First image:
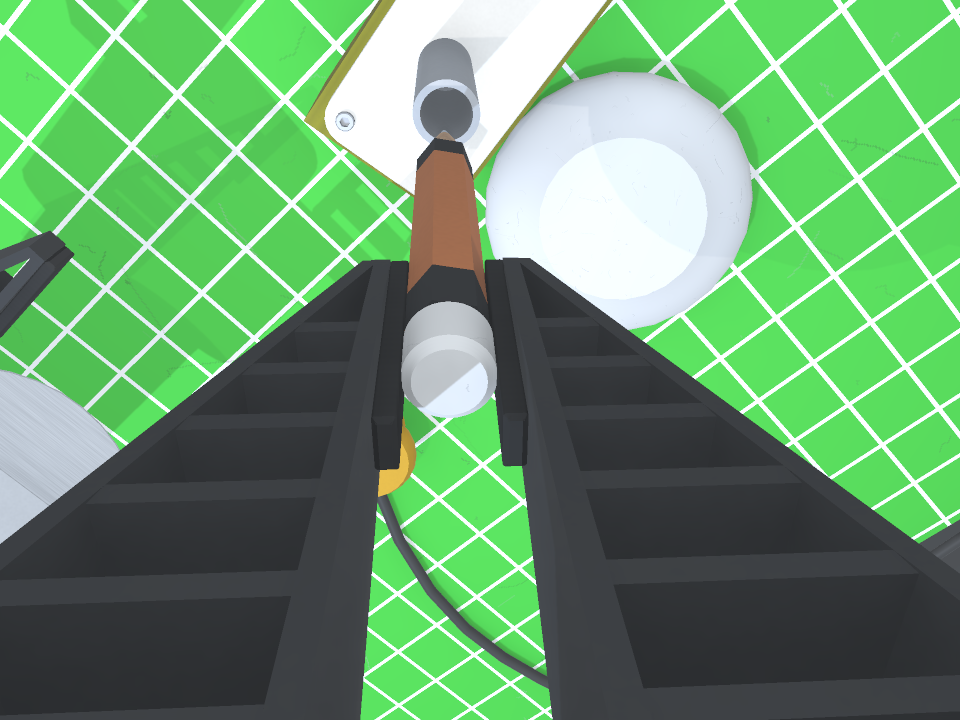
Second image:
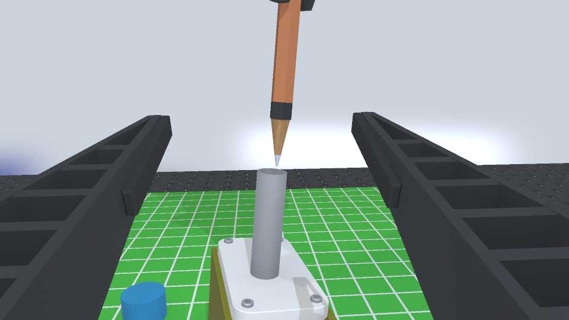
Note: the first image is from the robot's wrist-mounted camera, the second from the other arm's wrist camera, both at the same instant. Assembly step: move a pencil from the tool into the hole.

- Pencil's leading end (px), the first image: (444, 132)
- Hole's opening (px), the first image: (446, 114)
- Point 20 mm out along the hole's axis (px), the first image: (447, 143)
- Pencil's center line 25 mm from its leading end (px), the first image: (444, 173)
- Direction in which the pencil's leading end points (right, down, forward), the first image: [-0.05, -0.50, 0.87]
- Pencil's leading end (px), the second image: (276, 166)
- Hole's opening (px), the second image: (272, 171)
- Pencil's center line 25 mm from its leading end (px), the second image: (281, 106)
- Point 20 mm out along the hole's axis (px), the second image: (275, 124)
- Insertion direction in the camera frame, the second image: [-0.08, 0.98, 0.18]
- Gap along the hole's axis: 2.8 mm
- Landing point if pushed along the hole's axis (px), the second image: (276, 172)
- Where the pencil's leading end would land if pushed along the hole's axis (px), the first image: (444, 128)

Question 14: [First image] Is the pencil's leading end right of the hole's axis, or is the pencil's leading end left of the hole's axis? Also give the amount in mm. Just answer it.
0.6 mm left

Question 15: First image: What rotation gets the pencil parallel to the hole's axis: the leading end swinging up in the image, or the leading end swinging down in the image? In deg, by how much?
0°

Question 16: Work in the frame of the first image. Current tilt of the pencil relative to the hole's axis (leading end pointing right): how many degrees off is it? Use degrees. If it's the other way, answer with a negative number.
0

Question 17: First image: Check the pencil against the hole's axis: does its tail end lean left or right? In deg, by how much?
0°

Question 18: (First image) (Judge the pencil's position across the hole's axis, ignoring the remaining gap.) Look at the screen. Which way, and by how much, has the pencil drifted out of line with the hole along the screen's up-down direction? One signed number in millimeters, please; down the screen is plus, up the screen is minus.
+2.7 mm

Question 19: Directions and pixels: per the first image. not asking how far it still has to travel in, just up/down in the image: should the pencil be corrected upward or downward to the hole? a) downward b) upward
b

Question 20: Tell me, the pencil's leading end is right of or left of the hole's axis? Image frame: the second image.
Right

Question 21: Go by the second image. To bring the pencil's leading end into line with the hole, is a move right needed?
No
